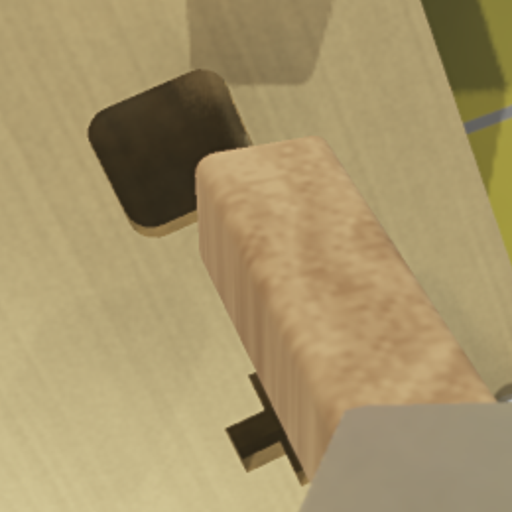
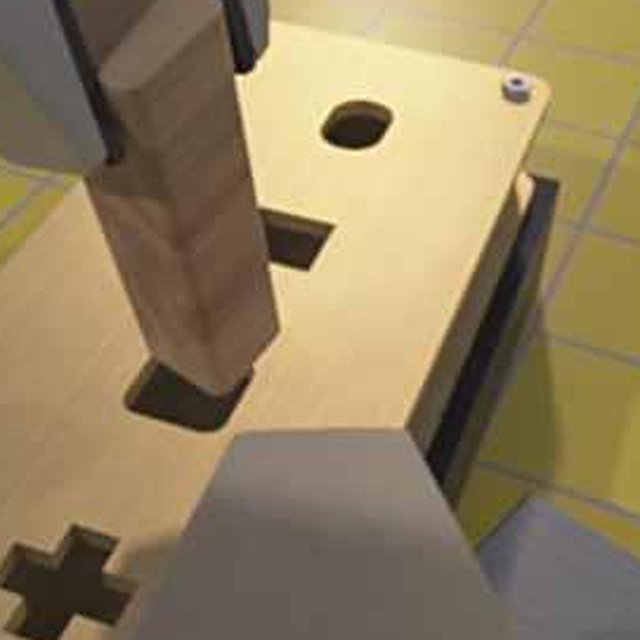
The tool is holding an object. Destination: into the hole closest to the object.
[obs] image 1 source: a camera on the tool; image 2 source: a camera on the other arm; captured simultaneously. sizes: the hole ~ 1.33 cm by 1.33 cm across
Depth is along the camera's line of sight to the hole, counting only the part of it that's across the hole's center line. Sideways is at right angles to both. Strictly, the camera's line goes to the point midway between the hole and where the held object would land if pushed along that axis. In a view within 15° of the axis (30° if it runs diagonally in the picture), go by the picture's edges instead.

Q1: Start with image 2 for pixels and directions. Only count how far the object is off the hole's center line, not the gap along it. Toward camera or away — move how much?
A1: 4 mm away from the camera.
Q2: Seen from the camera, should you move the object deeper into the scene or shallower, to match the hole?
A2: Deeper
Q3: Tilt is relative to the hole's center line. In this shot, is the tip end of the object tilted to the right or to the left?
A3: It's tilted to the right.
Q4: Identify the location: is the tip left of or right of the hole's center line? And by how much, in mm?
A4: 3 mm right
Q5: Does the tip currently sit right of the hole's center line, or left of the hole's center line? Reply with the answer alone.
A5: right
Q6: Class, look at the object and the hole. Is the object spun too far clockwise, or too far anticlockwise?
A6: clockwise
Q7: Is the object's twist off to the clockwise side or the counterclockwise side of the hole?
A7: clockwise
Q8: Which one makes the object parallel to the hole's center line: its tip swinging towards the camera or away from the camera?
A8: towards
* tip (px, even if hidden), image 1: [262, 198]
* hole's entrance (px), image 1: [178, 155]
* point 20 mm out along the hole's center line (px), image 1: [215, 230]
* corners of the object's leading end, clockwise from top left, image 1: [199, 157], [322, 135], [320, 235], [204, 259]
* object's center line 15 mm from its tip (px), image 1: [323, 306]
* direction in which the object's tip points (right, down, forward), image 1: [-0.41, -0.62, 0.67]
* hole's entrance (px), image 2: [189, 386]
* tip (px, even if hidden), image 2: [214, 339]
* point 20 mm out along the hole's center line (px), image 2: [180, 255]
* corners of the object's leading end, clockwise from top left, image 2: [208, 283], [281, 329], [221, 397], [148, 349]
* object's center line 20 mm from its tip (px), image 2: [185, 234]
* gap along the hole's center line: 12 mm
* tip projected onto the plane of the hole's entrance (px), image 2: [218, 410]
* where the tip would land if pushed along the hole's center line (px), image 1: [237, 157]
